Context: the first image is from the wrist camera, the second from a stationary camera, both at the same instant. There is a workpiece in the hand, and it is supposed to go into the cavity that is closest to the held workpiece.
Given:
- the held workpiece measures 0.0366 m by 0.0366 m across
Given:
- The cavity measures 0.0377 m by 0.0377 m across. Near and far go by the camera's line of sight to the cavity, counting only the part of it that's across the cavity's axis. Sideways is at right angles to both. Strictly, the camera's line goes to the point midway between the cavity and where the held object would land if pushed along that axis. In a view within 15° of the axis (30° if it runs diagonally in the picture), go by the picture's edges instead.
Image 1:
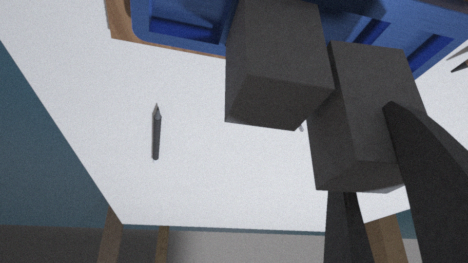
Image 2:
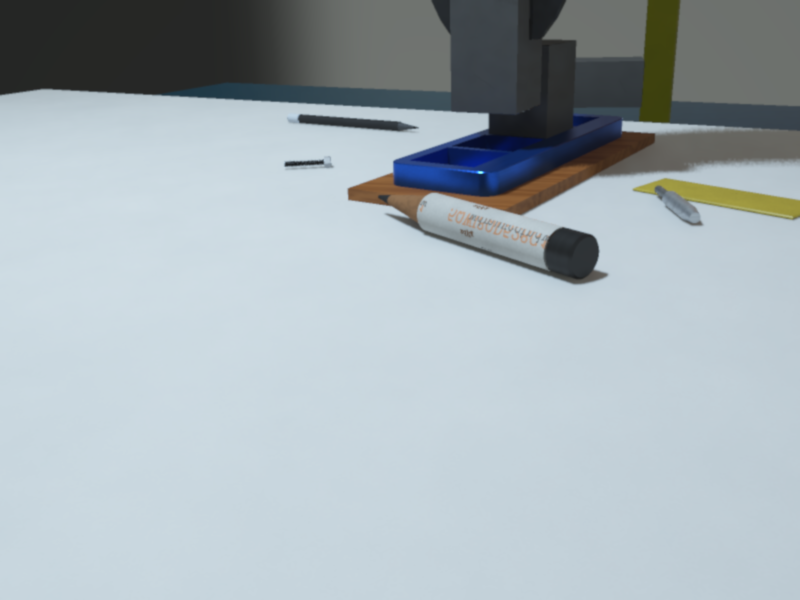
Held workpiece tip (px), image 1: (347, 69)
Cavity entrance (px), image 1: (338, 42)
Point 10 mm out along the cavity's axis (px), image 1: (341, 56)
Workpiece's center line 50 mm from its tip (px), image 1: (369, 158)
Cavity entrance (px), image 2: (497, 142)
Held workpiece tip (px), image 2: (496, 108)
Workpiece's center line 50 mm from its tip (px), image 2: (497, 10)
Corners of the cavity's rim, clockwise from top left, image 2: (450, 146), (484, 134), (544, 139), (513, 151)
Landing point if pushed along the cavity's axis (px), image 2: (496, 143)
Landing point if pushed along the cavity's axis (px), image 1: (341, 43)
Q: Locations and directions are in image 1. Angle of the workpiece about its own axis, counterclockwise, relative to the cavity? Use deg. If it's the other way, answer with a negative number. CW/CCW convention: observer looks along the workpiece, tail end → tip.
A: 5.8
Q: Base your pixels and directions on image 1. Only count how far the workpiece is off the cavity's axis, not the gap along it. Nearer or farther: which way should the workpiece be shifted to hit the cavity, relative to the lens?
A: Nearer
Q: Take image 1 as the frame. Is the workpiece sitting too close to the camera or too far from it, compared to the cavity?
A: Too far
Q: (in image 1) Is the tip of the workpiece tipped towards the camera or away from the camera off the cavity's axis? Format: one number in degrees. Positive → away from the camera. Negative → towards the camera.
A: 0.0
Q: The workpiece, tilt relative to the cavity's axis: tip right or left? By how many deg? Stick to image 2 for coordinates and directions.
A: 0.0°
